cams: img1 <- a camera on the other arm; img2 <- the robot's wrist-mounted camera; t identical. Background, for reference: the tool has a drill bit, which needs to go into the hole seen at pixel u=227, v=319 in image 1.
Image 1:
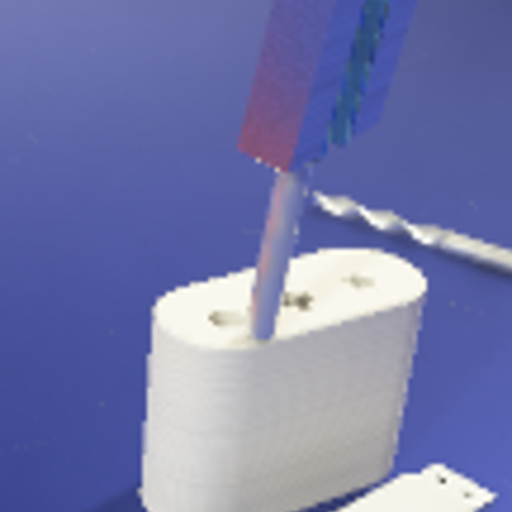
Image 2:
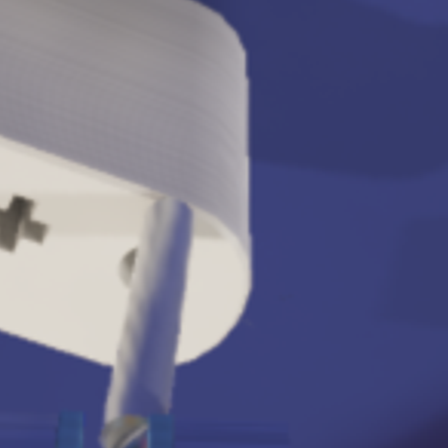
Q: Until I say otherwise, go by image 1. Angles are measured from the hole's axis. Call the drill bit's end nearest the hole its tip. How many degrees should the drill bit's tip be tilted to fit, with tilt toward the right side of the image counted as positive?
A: 5°

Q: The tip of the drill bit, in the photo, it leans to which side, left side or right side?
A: left

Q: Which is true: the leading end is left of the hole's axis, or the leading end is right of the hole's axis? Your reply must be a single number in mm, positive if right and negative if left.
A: 6

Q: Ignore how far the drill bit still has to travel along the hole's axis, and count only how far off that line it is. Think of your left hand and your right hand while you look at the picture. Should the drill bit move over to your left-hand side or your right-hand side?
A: It should move over to the left-hand side.

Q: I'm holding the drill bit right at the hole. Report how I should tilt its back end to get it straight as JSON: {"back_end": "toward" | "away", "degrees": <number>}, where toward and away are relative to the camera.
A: {"back_end": "toward", "degrees": 2}

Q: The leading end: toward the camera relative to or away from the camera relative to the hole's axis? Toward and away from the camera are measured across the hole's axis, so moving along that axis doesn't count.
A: toward

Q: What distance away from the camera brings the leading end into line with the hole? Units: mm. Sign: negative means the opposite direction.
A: 5
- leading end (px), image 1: (258, 334)
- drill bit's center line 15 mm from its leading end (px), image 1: (274, 260)
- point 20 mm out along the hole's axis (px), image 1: (238, 220)
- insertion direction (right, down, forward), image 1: [0.00, 0.86, 0.51]
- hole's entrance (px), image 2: (150, 270)
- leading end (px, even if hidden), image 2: (170, 217)
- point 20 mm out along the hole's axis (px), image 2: (141, 405)
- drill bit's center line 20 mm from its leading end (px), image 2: (149, 337)
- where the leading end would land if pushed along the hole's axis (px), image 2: (170, 215)
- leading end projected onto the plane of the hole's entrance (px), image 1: (257, 336)

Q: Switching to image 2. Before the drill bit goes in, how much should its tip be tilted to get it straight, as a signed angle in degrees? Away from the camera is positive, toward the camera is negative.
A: -4°

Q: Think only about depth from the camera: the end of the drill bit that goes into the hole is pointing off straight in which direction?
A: Away from the camera
